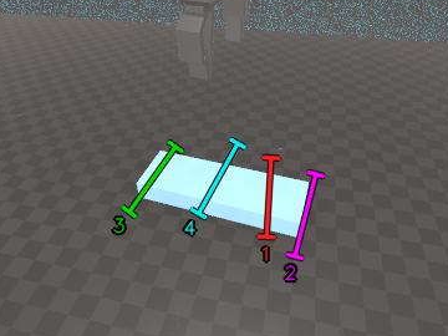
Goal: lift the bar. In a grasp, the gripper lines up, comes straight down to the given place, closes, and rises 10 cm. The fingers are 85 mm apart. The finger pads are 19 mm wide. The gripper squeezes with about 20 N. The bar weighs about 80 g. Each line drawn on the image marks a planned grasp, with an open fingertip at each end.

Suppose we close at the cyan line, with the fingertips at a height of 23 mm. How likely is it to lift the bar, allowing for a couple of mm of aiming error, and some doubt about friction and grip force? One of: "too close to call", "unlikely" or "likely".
unlikely
